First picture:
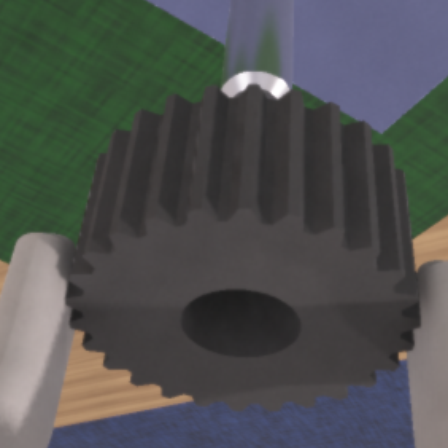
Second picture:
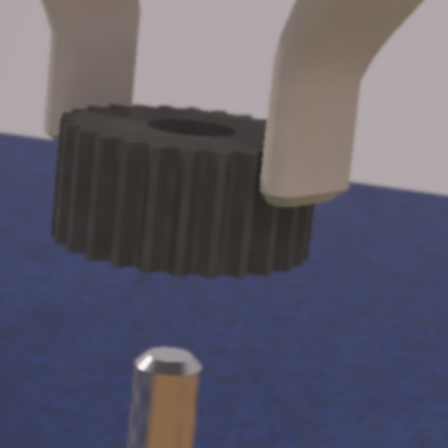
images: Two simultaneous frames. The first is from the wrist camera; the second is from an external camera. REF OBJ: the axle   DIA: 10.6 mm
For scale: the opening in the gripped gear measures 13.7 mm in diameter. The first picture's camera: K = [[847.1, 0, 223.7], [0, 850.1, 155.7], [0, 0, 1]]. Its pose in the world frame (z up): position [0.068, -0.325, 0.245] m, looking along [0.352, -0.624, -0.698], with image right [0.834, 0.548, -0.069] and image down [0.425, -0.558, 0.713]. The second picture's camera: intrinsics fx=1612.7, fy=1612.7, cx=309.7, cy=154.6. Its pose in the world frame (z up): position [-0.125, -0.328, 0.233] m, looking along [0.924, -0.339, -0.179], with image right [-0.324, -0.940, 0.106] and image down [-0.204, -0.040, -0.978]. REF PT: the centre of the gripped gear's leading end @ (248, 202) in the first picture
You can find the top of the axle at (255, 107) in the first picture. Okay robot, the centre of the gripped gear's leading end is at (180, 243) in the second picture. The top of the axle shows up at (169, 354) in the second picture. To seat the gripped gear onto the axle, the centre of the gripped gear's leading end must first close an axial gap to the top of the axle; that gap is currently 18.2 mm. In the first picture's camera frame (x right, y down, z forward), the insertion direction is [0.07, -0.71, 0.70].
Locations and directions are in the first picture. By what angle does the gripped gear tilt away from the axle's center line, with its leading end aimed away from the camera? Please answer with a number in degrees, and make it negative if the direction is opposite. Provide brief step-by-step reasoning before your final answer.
If it were straight, the gripped gear would be seen about 49° from end-on
It's seen about 49° from end-on
Its back end leans 49 - 49 = 0°
=> 0
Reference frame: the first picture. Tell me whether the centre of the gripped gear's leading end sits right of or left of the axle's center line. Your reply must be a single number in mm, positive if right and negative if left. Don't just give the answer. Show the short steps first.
Leading end at (248, 202), axle at (255, 107)
Gap along the axis ≈ 18.2 mm
Pushed straight on, it lands at (254, 107)
Its miss has a component of 0.6 px left
Scale that way ≈ 6.96 px/mm
Offset = 0.6 / 6.96 = 0.1 mm
=> -0.1
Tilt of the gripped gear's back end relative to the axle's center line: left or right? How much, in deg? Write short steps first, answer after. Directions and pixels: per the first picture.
Leading end at (248, 202)
10 mm back along its center line: (244, 265)
If it were straight, that would be at (244, 265)
The difference has a component of 0.1 px left
At about 8.31 px/mm, that's 0.1 / 8.31 = 0.0 mm
Its back end leans asin(0.0 / 10) = 0° that way
=> 0 degrees
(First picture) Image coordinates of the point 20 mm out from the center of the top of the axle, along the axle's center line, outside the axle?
(248, 213)
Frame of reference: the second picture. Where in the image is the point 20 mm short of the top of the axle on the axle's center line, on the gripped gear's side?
(181, 232)
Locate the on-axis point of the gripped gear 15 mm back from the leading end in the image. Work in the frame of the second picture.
(189, 149)
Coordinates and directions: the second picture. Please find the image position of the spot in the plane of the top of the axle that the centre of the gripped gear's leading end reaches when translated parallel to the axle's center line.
(170, 354)
